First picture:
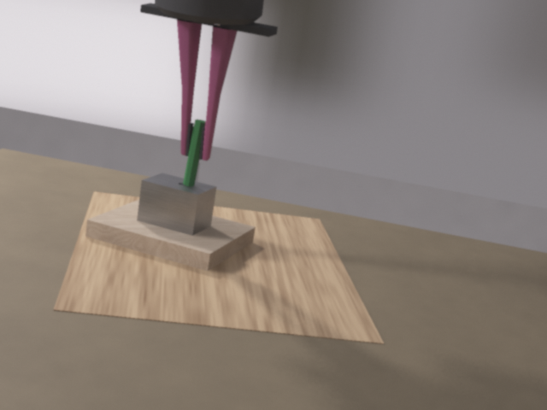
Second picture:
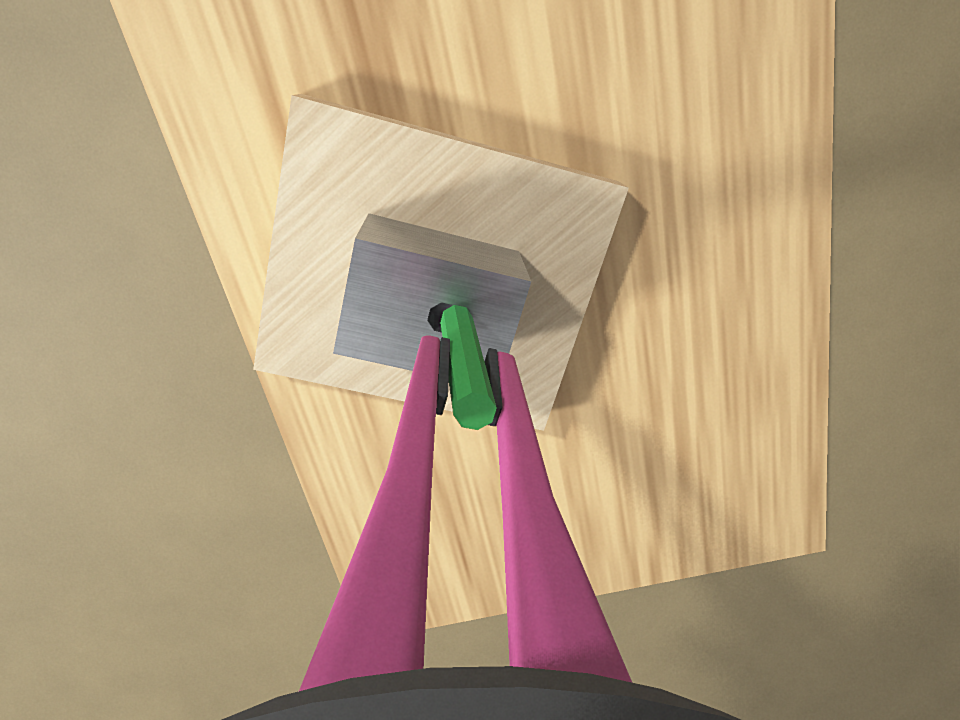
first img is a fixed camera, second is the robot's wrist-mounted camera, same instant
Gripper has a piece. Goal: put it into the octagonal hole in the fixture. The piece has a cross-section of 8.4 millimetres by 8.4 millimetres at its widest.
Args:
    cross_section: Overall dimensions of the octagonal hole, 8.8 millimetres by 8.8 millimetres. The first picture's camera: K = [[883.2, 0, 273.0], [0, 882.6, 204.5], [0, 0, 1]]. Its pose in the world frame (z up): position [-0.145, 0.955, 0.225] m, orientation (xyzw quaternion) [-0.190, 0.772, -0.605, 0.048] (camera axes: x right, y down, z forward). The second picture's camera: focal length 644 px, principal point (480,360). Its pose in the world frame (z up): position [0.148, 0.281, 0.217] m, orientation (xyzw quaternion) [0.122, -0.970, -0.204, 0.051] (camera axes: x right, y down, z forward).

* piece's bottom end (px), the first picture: (188,184)
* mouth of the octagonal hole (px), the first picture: (184,184)
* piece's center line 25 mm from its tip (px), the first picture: (194,154)
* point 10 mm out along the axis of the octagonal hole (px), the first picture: (185,172)
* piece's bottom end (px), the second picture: (456,319)
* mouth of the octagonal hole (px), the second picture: (443,318)
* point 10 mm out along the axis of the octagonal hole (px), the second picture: (443,331)
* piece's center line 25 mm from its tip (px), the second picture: (464,357)
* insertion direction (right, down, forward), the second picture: [-0.05, -0.41, 0.91]
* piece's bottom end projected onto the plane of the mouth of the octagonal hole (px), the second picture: (456,319)
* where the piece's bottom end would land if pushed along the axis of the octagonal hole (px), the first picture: (188,185)
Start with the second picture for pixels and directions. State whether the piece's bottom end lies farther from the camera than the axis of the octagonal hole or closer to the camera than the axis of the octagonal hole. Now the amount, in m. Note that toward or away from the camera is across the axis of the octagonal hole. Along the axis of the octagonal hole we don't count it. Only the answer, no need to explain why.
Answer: 0.0005 m farther
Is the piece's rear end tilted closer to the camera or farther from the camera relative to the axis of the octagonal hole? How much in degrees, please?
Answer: 1.1° farther
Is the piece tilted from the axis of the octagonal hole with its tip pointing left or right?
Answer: left
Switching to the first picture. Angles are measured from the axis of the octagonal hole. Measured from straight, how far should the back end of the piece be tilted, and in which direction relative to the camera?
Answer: 1.6°, away from the camera
